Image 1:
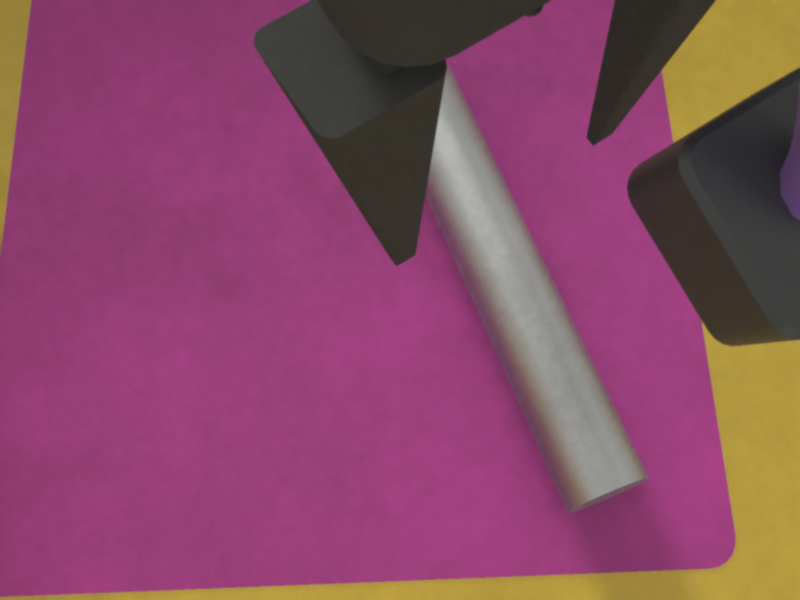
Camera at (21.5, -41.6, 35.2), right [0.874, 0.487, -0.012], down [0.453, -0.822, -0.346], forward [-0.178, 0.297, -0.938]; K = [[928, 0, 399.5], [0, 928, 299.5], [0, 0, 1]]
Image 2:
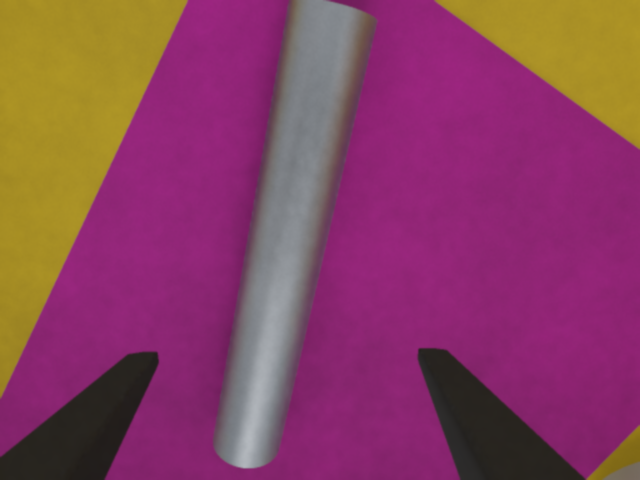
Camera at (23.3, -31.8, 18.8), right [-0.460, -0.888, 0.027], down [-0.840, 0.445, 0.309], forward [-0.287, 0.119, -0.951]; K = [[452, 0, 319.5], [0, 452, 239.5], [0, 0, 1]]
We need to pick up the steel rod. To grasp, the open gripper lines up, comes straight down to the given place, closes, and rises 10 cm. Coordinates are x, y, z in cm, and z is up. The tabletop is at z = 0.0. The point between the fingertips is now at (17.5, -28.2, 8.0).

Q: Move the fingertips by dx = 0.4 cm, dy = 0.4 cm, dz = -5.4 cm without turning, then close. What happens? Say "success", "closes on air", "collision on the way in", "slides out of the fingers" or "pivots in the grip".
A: slides out of the fingers

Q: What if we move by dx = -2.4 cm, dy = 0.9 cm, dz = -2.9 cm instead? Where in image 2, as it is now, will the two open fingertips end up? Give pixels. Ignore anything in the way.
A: (200, 374) and (402, 371)
